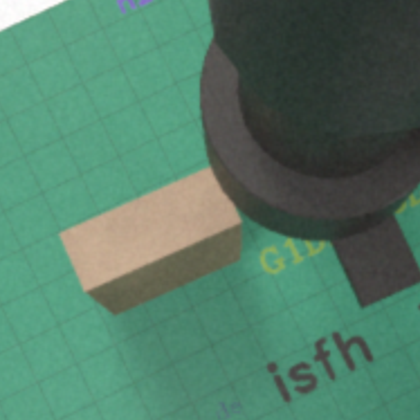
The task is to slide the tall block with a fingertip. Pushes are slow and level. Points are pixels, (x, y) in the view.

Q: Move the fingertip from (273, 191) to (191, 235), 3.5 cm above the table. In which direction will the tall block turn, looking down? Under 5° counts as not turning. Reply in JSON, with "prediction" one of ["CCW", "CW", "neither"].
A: {"prediction": "neither"}
